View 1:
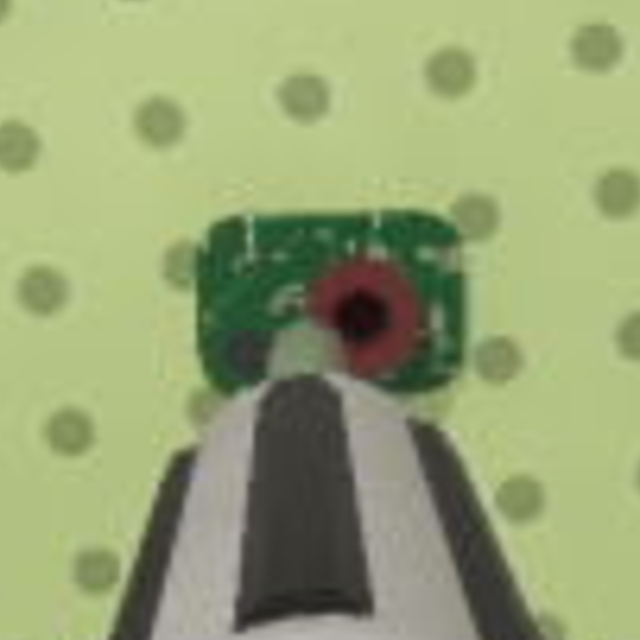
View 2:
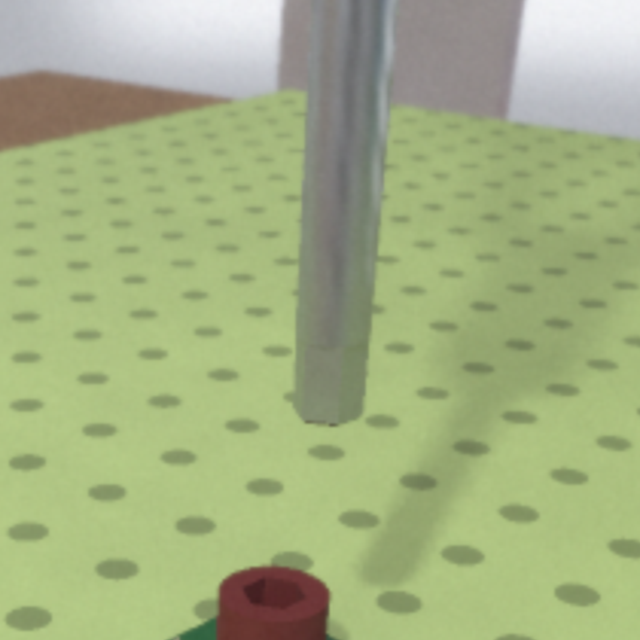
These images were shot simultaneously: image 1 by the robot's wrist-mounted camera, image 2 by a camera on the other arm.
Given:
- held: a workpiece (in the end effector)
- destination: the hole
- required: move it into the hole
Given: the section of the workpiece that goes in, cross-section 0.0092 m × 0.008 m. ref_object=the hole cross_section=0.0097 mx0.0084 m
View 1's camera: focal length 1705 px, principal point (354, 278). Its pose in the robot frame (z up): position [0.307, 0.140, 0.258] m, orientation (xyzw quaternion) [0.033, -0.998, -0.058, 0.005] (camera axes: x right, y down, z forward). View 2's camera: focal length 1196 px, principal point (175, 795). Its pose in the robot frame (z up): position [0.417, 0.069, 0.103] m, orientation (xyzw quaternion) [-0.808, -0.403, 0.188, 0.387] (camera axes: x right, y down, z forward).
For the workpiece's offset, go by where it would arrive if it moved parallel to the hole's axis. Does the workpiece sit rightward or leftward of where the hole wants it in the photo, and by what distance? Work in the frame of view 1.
Leftward, 7 mm
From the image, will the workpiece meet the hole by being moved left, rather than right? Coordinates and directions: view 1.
No
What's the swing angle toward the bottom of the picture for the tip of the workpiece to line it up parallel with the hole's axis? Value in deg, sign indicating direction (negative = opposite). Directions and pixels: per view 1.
0.0
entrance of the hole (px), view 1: (361, 320)
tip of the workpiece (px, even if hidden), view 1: (306, 351)
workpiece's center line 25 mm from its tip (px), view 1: (308, 387)
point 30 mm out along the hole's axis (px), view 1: (363, 353)
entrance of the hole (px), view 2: (274, 592)
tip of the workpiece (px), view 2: (327, 415)
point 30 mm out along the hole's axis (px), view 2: (287, 390)
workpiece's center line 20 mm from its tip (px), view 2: (338, 247)
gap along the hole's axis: 29 mm
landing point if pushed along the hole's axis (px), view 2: (309, 612)
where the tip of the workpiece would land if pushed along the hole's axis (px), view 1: (310, 319)
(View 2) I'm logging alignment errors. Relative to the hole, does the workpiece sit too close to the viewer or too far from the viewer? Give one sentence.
It sits too close to the viewer.
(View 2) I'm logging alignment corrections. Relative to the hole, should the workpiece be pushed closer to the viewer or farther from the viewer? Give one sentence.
It should be pushed farther from the viewer.
